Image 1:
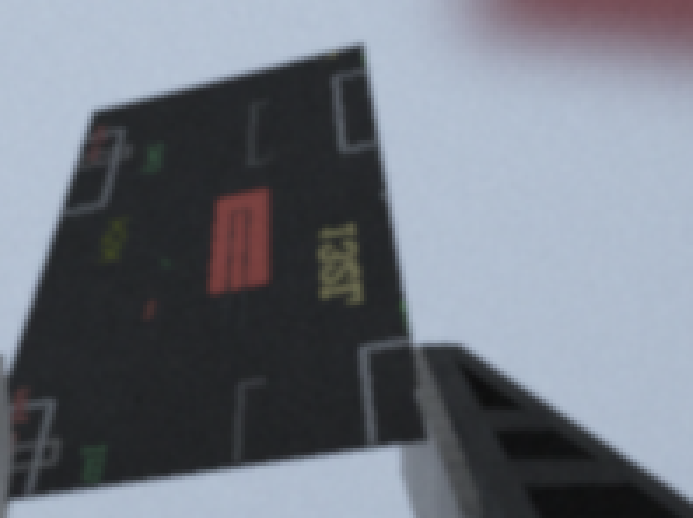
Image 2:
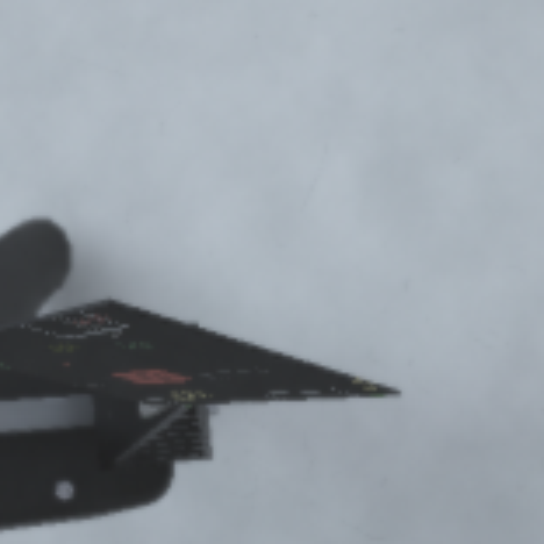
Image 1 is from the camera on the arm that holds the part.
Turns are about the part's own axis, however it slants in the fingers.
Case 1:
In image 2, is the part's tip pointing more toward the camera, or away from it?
Toward

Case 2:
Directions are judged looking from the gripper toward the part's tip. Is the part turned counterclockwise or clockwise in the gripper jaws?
Counterclockwise
